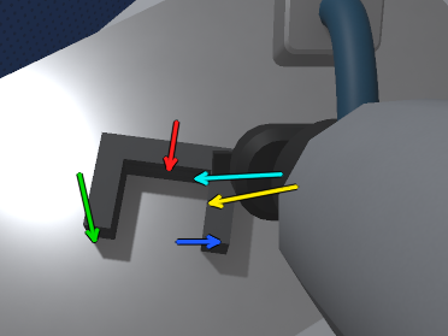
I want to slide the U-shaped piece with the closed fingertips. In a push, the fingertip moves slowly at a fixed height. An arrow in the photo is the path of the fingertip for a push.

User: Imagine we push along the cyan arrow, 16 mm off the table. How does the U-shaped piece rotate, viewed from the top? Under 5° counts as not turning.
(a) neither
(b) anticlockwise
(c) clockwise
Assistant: a
